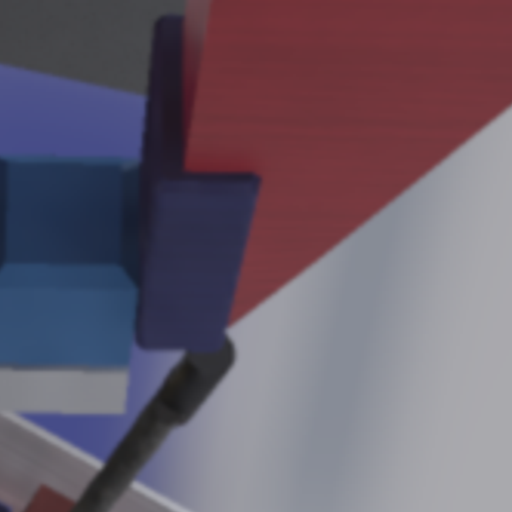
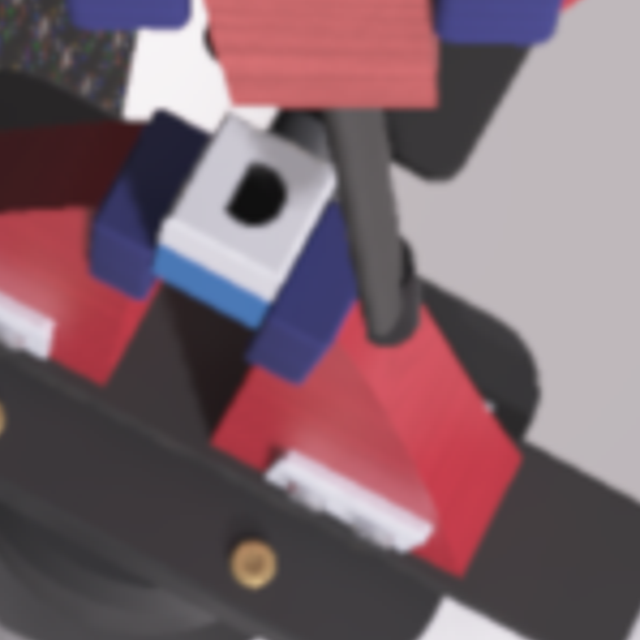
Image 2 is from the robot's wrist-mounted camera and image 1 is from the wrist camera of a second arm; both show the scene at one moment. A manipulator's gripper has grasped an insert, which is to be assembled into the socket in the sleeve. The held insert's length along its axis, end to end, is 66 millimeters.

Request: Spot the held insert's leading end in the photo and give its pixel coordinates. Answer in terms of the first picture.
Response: [210, 349]
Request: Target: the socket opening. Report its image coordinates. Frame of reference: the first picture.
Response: [61, 356]
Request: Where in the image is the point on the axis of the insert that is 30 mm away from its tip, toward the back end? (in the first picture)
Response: [109, 484]
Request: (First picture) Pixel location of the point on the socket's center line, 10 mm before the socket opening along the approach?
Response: [60, 403]
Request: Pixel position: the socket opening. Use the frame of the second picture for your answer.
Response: [253, 194]
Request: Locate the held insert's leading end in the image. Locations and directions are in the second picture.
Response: [387, 316]
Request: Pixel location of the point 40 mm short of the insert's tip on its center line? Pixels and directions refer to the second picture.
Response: [347, 75]
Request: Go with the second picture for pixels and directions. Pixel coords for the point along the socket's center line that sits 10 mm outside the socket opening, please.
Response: [265, 166]
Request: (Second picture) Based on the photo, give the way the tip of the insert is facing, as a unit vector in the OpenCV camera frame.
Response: [0.07, 0.38, 0.92]
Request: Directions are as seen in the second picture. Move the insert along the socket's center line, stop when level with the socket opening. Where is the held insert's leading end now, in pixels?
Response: [367, 339]
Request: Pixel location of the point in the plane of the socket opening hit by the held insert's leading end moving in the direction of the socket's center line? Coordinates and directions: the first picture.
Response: [222, 294]
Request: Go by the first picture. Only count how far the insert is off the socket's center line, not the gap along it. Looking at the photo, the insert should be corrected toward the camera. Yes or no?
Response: Yes
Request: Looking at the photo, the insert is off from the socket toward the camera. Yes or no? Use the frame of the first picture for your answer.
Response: No
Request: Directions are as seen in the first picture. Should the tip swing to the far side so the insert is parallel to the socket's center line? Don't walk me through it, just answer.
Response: no
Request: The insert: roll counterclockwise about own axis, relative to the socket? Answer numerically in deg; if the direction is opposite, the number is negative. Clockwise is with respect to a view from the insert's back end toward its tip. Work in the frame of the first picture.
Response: 26
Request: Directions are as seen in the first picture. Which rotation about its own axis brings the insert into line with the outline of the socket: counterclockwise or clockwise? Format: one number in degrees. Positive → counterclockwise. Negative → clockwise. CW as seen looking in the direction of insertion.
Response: -26
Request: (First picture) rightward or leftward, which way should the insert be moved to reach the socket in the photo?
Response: leftward
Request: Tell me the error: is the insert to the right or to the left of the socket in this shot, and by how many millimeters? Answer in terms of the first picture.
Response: To the right, 12 millimeters
